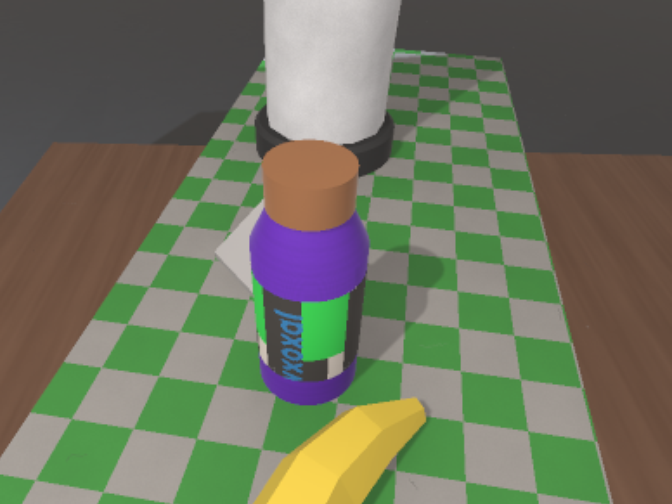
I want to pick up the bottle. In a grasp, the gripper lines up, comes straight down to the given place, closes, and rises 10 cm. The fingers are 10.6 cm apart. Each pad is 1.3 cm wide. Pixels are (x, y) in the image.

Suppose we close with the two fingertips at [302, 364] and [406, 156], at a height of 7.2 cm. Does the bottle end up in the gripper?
No
